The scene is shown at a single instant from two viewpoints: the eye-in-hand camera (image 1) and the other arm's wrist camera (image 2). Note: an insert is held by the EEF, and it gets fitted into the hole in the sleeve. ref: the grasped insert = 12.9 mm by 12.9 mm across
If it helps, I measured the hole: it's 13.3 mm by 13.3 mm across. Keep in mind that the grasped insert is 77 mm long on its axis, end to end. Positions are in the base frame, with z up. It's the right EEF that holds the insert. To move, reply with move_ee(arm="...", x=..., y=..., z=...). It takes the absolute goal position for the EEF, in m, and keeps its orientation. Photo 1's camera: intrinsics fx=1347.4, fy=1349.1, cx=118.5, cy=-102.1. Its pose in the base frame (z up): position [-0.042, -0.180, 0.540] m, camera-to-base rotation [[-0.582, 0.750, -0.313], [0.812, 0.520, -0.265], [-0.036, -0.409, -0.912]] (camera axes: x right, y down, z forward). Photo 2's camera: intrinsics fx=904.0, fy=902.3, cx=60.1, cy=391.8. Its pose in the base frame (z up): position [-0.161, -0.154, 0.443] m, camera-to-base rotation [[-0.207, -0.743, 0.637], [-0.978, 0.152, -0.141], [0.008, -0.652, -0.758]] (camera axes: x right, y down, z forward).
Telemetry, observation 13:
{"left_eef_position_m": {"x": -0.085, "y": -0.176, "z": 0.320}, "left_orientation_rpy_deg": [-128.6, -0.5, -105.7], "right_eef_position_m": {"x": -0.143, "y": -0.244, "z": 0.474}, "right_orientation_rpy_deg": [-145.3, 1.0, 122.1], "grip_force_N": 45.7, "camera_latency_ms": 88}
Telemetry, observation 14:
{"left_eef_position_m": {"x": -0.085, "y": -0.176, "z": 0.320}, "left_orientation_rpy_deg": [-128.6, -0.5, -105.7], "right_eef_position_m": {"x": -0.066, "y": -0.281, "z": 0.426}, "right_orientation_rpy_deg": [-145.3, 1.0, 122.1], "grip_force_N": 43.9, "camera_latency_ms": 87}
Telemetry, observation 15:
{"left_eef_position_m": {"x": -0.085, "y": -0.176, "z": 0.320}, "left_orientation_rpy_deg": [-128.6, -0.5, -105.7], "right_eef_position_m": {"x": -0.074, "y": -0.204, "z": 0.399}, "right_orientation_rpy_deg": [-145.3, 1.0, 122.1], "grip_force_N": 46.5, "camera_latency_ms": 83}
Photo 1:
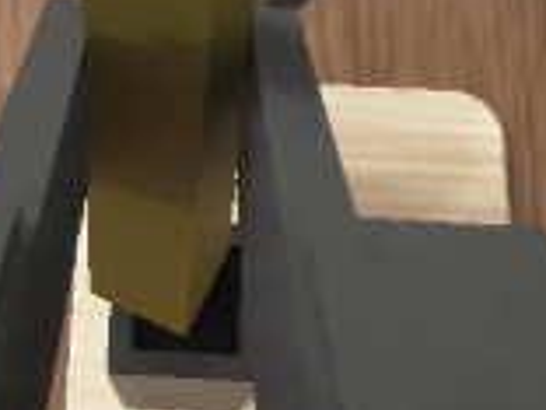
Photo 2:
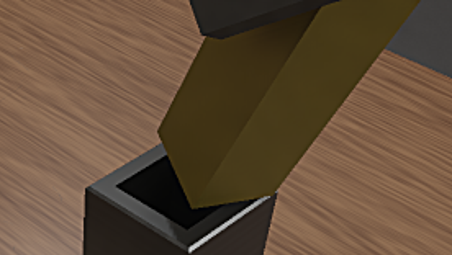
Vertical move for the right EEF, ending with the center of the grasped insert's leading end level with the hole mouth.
move_ee(arm="right", x=-0.074, y=-0.204, z=0.396)
